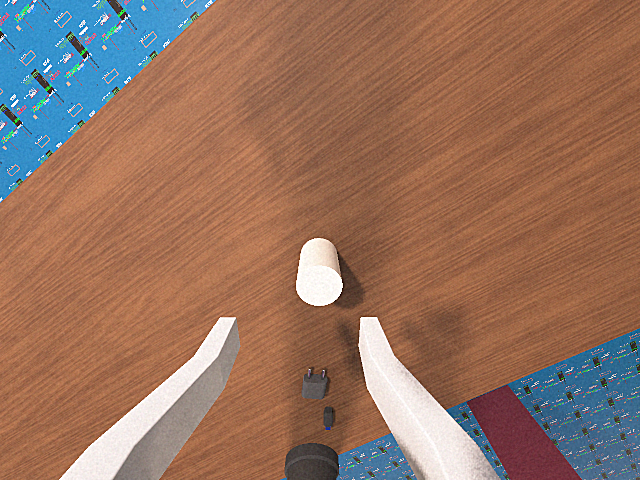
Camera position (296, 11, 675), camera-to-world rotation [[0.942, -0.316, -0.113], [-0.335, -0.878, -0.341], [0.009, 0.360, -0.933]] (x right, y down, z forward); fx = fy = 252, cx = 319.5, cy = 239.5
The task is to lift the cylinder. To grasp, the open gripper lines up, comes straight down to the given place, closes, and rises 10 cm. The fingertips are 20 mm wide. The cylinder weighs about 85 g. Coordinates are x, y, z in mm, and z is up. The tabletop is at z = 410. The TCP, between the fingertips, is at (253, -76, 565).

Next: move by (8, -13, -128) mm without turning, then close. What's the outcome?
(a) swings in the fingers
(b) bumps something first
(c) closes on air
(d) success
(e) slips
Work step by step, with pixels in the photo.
Open fingertips: (287, 253) and (351, 253)
Their height above the table: 27 mm
Way in: clear.
The fingers overlap it by 41 mm from their tips.
Width at the pads: 40 mm
Once gripped, the pads press on it about 15° from head-on.
Weight: about 85 g
Center of mass: (319, 268), 15 mm horizontally from the middle of where it's gripped
The pads can hold that.
Answer: d

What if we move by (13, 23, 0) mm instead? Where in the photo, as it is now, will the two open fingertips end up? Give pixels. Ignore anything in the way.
(241, 291) and (371, 291)

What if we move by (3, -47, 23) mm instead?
(270, 430) and (397, 429)

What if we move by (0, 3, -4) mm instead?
(238, 324) and (357, 323)

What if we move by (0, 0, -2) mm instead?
(239, 330) and (359, 330)
